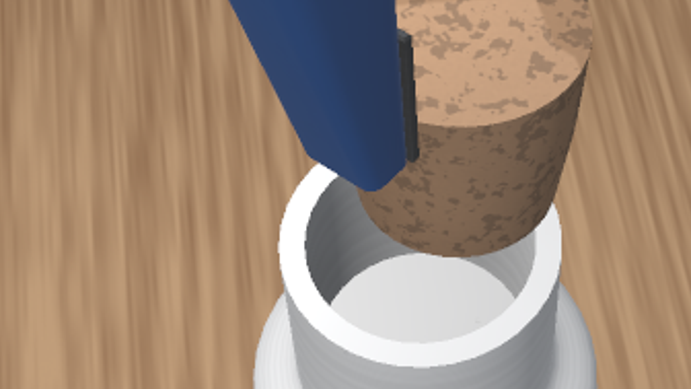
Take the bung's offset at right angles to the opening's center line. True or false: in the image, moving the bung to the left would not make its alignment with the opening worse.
True
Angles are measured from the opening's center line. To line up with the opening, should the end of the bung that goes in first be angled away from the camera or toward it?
away
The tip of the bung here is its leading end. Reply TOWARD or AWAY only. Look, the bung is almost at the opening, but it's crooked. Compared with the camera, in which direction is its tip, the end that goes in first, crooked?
TOWARD
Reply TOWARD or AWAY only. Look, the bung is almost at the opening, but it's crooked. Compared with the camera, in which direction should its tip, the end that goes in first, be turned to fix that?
AWAY
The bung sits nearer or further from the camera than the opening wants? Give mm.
Further, 7.3 mm.
